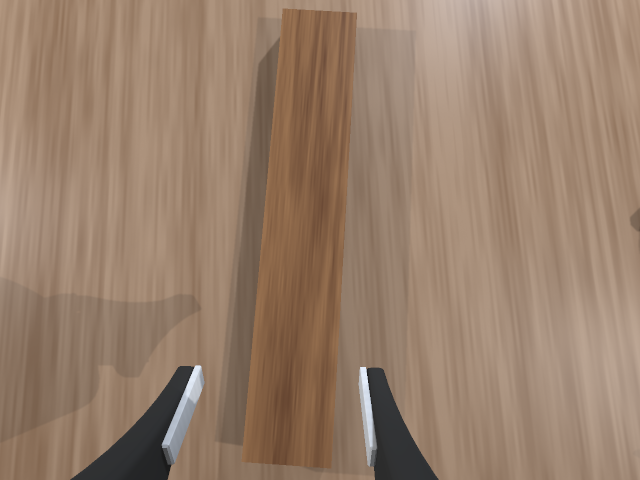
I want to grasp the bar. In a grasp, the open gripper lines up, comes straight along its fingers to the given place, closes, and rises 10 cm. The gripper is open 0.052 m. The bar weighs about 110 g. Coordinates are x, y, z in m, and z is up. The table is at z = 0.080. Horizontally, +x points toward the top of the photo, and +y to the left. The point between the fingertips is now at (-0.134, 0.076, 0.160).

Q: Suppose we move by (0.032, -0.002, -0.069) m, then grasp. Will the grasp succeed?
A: Yes.

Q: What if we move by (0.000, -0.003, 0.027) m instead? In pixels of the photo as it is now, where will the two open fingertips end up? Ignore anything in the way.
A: (180, 398) and (381, 400)

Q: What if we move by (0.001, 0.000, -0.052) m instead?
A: (239, 346) and (347, 347)

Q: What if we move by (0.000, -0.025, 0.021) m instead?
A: (268, 392) and (459, 394)

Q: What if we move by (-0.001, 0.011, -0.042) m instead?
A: (209, 353) and (324, 354)
